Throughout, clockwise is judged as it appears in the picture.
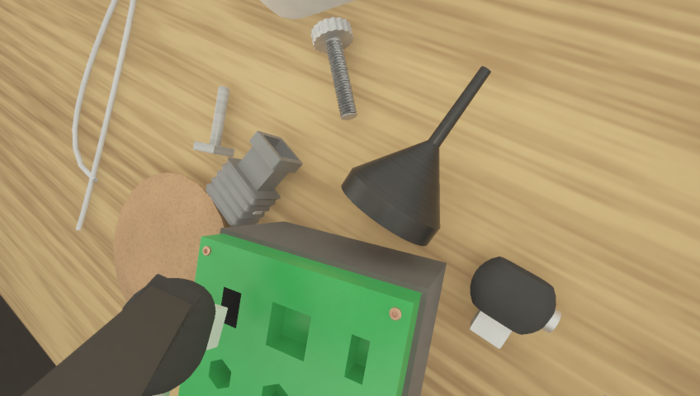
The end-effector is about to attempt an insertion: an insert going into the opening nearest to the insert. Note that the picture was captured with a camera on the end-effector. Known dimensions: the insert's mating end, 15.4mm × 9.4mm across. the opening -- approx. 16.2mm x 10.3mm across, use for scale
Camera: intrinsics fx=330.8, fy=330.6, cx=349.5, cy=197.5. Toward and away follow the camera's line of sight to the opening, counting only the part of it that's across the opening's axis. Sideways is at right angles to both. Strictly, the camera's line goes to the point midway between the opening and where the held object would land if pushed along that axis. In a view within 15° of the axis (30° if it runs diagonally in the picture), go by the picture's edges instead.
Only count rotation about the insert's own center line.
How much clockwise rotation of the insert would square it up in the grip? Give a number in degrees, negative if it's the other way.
30.6
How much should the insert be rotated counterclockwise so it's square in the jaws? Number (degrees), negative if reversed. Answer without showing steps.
-30.6
